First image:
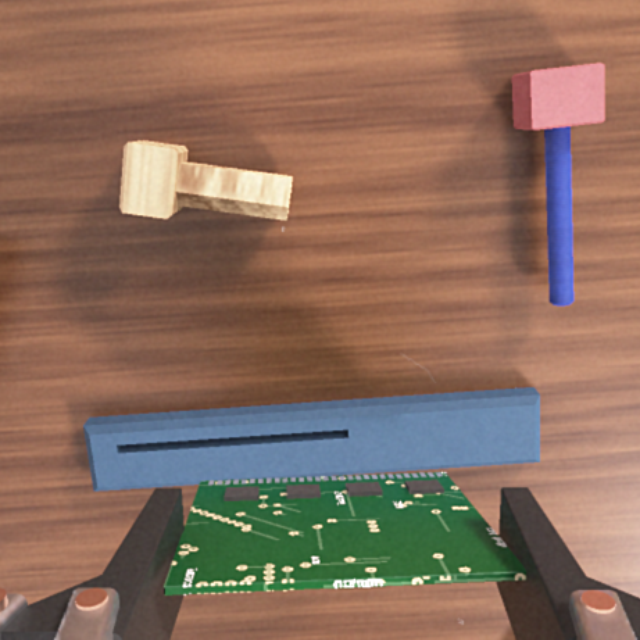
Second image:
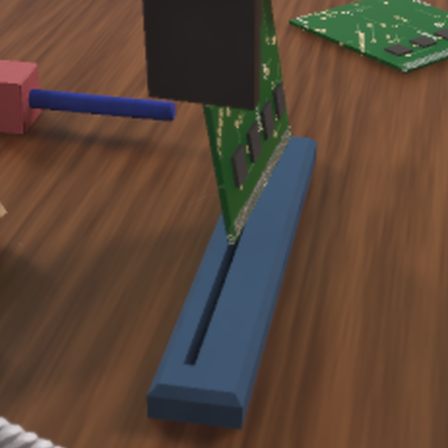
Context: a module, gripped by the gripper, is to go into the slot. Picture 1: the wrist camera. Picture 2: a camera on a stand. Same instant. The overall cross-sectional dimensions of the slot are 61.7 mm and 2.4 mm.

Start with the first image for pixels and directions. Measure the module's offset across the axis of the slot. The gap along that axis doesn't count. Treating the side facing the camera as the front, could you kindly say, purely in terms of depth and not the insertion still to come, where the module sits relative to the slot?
Behind it

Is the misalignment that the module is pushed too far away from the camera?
Yes

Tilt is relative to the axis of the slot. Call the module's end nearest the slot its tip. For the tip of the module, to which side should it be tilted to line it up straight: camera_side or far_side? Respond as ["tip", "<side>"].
["tip", "camera_side"]

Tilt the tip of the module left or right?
Right

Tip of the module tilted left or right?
Left

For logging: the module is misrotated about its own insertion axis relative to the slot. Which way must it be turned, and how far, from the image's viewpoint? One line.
counterclockwise 3.1 degrees

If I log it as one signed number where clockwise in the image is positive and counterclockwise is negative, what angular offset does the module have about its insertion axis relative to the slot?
3.1°

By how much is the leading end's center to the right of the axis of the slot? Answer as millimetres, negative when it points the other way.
24

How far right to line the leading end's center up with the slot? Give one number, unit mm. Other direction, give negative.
-24
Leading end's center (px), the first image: [323, 479]
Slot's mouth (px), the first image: [232, 441]
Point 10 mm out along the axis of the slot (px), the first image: [228, 458]
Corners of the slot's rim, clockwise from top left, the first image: [117, 445], [347, 429], [347, 438], [118, 453]
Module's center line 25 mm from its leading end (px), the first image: [331, 512]
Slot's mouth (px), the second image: [219, 282]
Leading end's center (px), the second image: [262, 185]
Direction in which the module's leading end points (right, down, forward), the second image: [0.11, 0.88, 0.45]
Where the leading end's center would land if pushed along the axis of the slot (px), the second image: [261, 233]
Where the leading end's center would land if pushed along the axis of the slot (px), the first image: [322, 455]

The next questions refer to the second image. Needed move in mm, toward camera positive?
22 mm

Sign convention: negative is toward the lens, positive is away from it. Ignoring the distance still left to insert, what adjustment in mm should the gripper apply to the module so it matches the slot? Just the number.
-22
